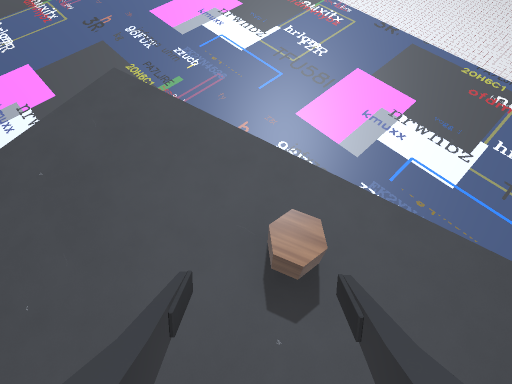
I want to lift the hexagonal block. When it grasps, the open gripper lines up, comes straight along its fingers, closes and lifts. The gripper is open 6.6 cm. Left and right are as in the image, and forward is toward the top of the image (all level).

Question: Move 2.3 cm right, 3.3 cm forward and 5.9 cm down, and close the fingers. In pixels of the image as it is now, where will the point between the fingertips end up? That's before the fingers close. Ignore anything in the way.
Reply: (295, 255)

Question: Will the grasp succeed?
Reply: No.

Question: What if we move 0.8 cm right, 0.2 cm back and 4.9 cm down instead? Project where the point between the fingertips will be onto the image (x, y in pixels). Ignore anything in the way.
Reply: (275, 305)

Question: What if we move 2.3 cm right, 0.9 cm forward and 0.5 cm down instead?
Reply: (310, 265)

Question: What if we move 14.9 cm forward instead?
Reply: (261, 72)

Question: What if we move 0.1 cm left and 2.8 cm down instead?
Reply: (261, 295)

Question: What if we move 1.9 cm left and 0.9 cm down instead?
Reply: (224, 287)

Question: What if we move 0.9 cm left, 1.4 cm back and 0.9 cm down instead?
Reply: (245, 318)

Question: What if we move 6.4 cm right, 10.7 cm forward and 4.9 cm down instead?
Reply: (342, 160)

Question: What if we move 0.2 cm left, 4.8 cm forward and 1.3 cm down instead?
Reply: (260, 203)
